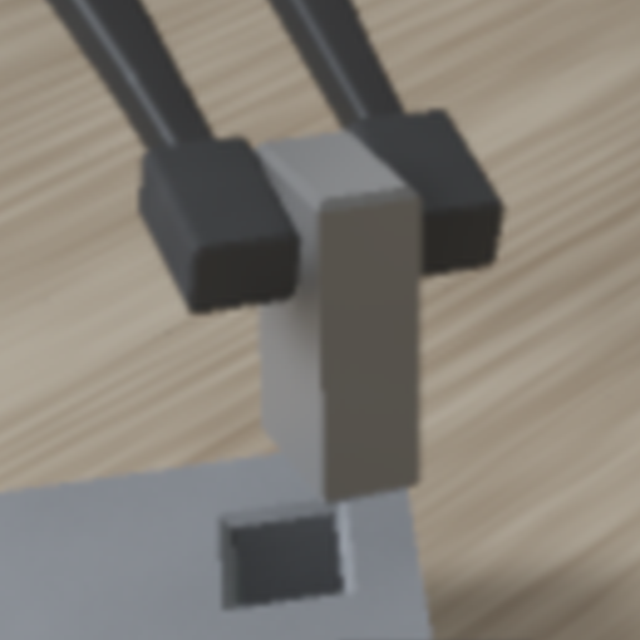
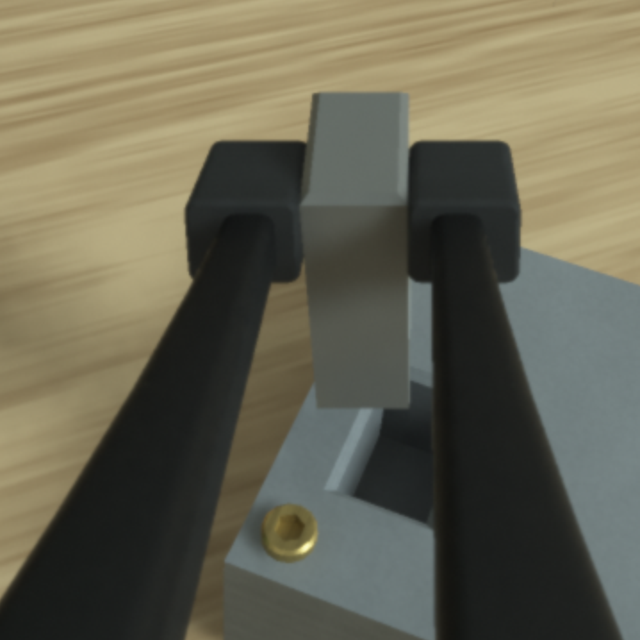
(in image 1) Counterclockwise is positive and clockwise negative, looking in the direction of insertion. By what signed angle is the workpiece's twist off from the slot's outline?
+18°
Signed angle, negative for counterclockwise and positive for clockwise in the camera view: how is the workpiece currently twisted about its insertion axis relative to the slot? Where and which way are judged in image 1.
-18°
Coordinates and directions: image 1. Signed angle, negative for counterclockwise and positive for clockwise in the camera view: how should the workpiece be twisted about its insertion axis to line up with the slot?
18°
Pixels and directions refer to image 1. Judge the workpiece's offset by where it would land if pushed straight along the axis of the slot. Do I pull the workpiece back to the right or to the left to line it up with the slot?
left
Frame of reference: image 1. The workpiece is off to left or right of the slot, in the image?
Right
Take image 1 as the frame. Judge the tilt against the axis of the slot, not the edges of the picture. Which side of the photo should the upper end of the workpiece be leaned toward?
The left.
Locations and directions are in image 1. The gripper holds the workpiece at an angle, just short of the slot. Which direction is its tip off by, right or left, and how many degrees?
Left, 7 degrees
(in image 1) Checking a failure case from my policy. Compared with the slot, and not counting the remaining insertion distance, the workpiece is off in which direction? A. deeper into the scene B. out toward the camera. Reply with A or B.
B
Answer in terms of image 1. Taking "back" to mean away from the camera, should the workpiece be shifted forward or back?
back
